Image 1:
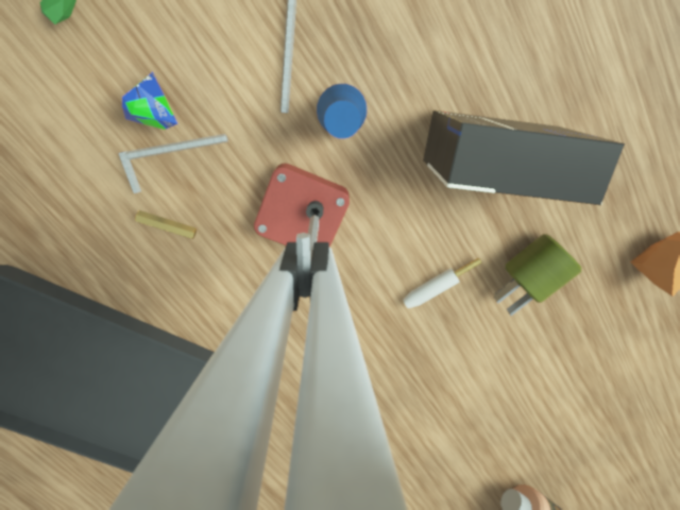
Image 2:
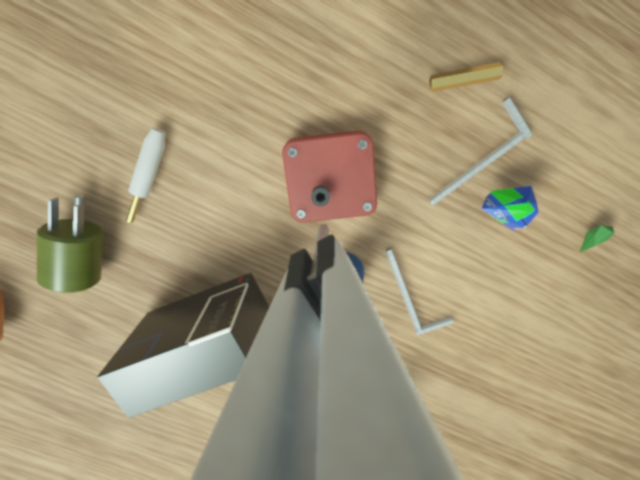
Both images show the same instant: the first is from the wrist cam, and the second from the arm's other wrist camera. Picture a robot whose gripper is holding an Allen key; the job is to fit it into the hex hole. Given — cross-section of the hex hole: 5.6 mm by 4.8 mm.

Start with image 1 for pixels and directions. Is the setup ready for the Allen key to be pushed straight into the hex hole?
Not yet. Tilt the Allen key's tail end 5 degrees nearer to the camera, pivoting on its tip. Turn it 23 degrees clockwise, as seen from its tail end. Shift the Allen key 1 mm to the left and 6 mm further from the camera. Then push it straight in.
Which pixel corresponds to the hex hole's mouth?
(314, 212)
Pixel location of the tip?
(314, 219)
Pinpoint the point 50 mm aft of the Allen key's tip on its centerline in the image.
(307, 274)
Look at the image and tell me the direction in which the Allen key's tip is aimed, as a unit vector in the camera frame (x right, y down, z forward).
[0.00, -0.47, 0.88]
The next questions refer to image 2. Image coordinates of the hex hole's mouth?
(320, 197)
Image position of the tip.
(323, 228)
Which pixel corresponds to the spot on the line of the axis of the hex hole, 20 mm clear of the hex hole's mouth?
(320, 208)
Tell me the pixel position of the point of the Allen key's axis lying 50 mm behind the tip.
(319, 270)
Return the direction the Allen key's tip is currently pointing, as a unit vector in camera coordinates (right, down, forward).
[0.03, -0.27, 0.96]
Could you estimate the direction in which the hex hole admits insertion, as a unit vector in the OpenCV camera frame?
[0.00, -0.34, 0.94]
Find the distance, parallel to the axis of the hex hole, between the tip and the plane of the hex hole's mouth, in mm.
29 mm
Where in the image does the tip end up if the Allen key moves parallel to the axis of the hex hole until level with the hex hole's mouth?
(323, 209)
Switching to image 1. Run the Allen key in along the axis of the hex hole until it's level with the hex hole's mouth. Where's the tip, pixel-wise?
(317, 201)
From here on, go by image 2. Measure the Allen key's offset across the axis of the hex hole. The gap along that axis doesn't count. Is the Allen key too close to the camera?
No.
